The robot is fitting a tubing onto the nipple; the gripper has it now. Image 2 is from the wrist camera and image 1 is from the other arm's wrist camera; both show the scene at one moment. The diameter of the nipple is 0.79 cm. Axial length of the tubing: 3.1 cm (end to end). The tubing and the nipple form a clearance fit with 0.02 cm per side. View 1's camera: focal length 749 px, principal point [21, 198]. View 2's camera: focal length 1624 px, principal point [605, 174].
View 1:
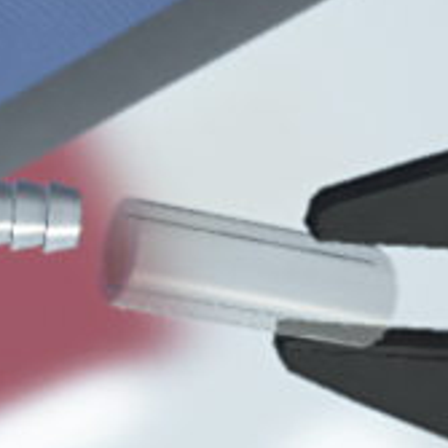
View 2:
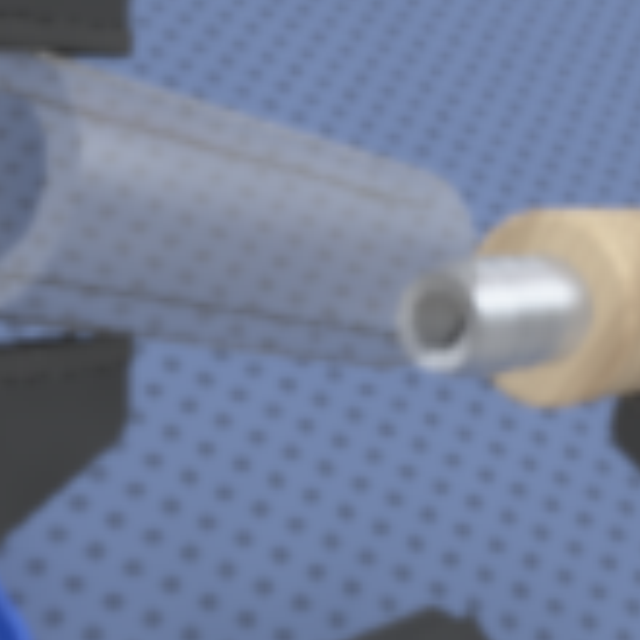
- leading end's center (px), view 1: [117, 249]
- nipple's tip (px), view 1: [76, 218]
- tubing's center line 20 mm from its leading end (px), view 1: [279, 280]
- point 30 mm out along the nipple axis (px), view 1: [343, 237]
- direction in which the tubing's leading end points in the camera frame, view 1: [-0.97, -0.19, -0.17]
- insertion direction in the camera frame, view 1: [-1.00, -0.07, -0.05]
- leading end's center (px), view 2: [396, 267]
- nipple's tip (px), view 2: [438, 321]
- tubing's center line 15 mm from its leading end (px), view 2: [226, 231]
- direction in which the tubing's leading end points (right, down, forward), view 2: [0.48, 0.18, 0.86]
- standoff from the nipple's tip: 5 mm
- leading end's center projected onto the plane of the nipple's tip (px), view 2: [440, 265]
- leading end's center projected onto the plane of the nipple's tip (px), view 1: [72, 246]
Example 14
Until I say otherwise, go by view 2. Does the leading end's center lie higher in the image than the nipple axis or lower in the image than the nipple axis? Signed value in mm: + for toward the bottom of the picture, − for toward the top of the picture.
-4
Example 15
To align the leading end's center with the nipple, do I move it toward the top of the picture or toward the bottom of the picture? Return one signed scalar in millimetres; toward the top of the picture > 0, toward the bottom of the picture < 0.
-4
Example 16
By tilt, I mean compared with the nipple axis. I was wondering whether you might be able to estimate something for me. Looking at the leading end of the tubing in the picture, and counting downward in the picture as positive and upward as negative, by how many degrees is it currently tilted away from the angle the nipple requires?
+9.4°
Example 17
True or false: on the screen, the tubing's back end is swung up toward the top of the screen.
True
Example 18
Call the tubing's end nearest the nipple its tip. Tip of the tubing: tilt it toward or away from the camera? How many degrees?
Away, 2.5°
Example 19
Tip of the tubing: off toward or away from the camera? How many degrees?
Toward, 2.5°
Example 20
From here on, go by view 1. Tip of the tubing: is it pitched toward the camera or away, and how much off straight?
Toward, 7.4°
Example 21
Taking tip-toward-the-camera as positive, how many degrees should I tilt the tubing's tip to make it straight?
-7.4 degrees
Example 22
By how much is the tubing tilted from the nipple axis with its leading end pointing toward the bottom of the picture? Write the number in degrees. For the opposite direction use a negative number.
-6.4
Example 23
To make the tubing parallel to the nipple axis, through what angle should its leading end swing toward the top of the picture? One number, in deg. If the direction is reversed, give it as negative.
-6.4
